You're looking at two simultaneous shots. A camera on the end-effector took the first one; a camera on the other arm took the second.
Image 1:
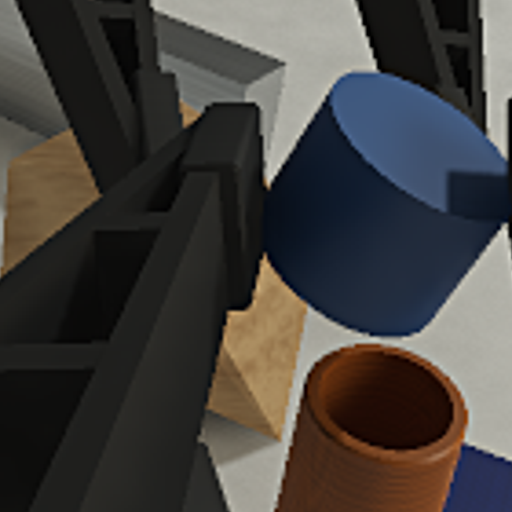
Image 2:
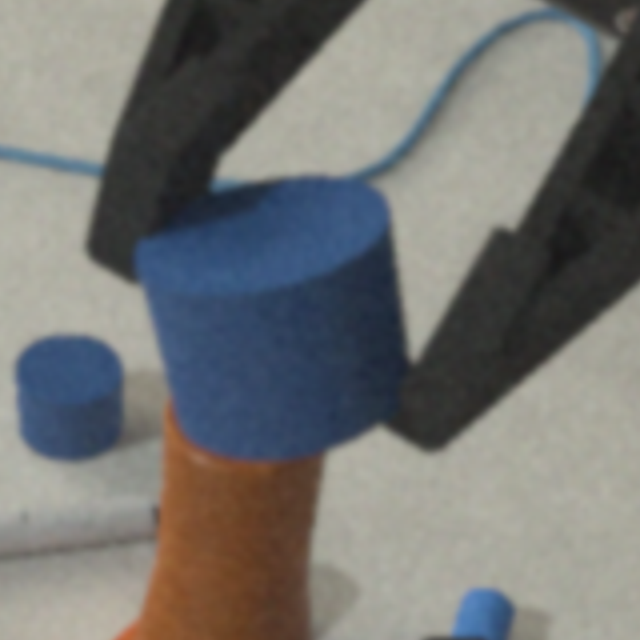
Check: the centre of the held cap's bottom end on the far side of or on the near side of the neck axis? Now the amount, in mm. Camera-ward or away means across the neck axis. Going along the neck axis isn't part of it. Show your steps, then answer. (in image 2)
Image 2: lower end at (293, 393), neck at (248, 412)
Image 1: lower end at (347, 256), neck at (386, 398)
Let g be the gap along the axis, d the offset away from image 2's camera, and s the offset to the right in image 2
s ≈ 4.7 mm
In image 2 it looks 2.5 mm out along the axis: 0.74 g + 0.67 d - 0.01 s = 2.5
In image 1 it looks 14.1 mm out along the axis: 0.77 g - 0.56 d - 0.31 s = 14.1
Solving: g = 12.7 mm, d = -10.3 mm
Answer: 10.3 mm to the near side
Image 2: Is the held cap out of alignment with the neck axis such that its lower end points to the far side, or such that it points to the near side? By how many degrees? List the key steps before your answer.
If it were straight, the held cap would be seen about 49° from end-on
It's seen about 59° from end-on
Its top leans 59 - 49 = 10° to the far side, so its lower end points to the near side
Answer: 10° to the near side
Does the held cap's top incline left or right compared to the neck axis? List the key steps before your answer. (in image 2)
Lower end at (293, 393)
10 mm back along its center line: (276, 309)
If it were straight, that would be at (303, 318)
The difference has a component of 27.8 px left
At about 9.99 px/mm, that's 27.8 / 9.99 = 2.8 mm
Its top leans asin(2.8 / 10) = 16° that way, so its lower end points right
Answer: Left
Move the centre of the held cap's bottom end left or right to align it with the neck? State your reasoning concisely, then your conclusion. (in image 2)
Lower end at (293, 393), neck at (248, 412)
Gap along the axis ≈ 12.8 mm
Pushed straight on, it lands at (281, 478)
Its miss has a component of 40.5 px right
Scale that way ≈ 8.69 px/mm
Offset = 40.5 / 8.69 = 4.7 mm
Answer: Left
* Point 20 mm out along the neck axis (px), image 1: (424, 257)
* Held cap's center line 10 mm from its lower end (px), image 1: (388, 196)
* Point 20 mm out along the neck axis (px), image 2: (263, 274)
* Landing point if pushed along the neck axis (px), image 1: (326, 342)
